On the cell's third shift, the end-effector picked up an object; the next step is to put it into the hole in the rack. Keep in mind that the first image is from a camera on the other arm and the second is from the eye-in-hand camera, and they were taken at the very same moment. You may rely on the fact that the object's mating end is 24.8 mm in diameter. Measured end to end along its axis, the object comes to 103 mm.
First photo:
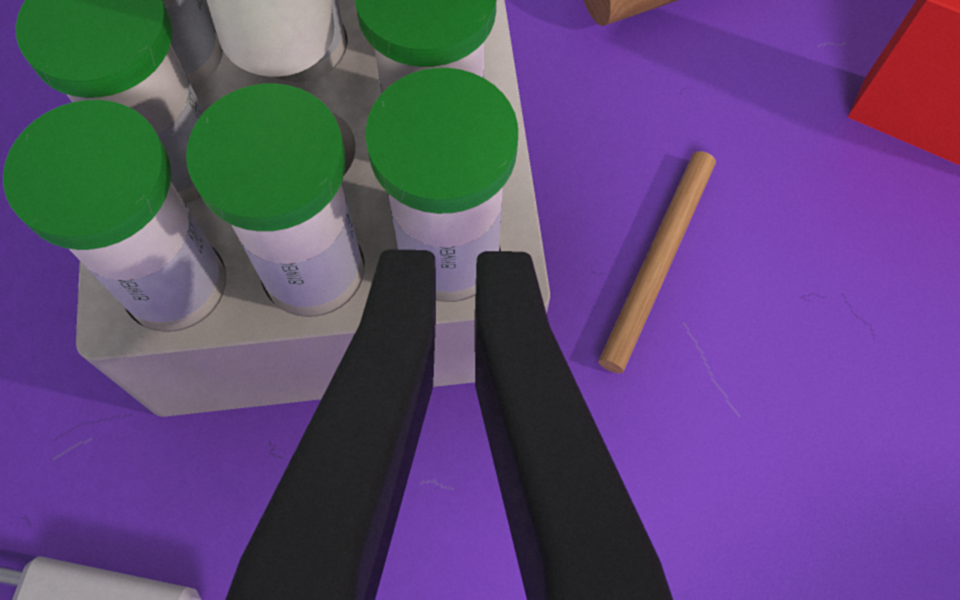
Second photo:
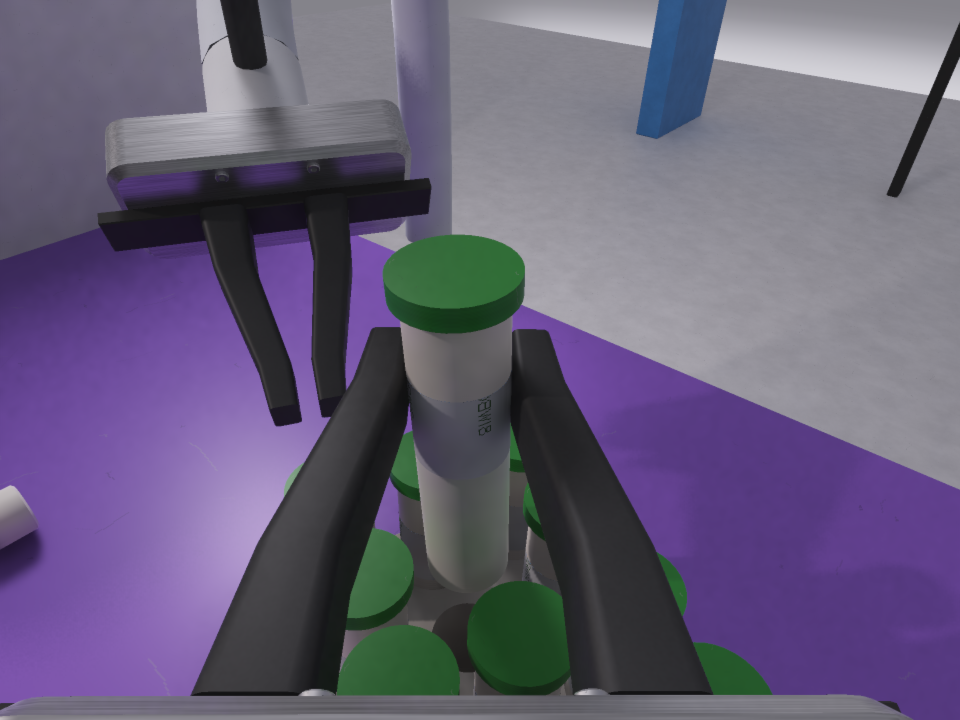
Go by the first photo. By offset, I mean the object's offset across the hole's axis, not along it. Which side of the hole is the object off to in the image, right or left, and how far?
Right, 1.8 mm
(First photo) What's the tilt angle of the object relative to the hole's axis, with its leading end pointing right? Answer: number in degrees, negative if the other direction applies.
-3
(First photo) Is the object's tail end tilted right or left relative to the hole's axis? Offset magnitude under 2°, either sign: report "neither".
right
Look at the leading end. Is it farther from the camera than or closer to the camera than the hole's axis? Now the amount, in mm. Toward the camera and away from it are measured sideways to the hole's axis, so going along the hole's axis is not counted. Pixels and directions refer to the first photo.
farther, 0.7 mm
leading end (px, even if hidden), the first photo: x=277, y=32
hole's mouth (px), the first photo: x=306, y=149
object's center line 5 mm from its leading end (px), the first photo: x=273, y=16
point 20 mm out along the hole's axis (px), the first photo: x=292, y=106
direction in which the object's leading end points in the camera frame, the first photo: [-0.07, 0.39, 0.92]
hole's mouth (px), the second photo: x=468, y=636
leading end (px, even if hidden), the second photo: x=467, y=558
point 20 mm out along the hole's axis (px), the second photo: x=469, y=603
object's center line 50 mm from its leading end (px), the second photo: x=462, y=445
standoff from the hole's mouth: 46.7 mm
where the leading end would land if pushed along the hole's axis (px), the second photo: x=465, y=640
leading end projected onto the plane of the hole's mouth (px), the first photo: x=311, y=145
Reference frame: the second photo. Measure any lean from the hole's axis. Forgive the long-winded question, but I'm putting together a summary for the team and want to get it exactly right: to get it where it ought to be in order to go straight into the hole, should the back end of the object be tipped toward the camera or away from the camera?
Away
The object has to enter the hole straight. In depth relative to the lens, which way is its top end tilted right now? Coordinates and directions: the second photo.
Toward the lens
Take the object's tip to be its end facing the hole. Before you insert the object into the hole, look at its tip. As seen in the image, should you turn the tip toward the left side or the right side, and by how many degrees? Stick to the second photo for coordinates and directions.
The left side, 3 degrees
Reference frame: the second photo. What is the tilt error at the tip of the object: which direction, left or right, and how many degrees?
Right, 3°
